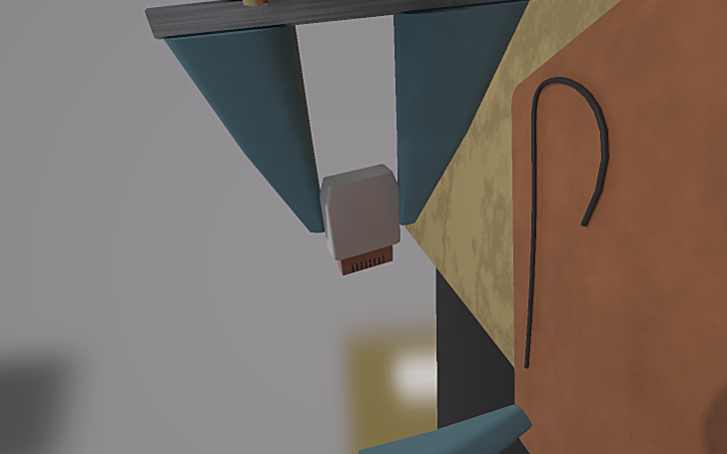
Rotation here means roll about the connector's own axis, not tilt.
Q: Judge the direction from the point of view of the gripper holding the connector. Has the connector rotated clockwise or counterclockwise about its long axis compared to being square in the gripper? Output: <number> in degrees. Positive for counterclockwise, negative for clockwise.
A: 18
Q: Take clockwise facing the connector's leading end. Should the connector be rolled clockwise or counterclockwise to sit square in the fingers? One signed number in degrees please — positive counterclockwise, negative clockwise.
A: 18
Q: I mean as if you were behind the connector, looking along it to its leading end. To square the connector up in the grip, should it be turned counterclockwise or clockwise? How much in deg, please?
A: clockwise, 18°
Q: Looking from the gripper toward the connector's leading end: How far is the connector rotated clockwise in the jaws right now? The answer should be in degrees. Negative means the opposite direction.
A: -18
